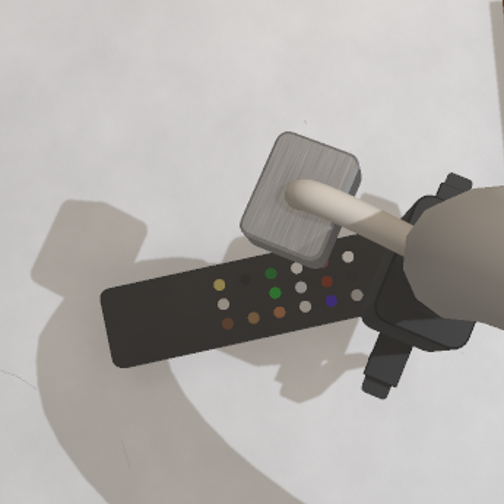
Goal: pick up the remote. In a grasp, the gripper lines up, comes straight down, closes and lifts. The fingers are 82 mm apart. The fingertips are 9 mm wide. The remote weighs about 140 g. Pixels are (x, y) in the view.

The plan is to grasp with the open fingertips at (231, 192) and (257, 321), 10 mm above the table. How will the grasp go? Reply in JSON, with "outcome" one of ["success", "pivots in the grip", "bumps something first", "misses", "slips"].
{"outcome": "bumps something first"}
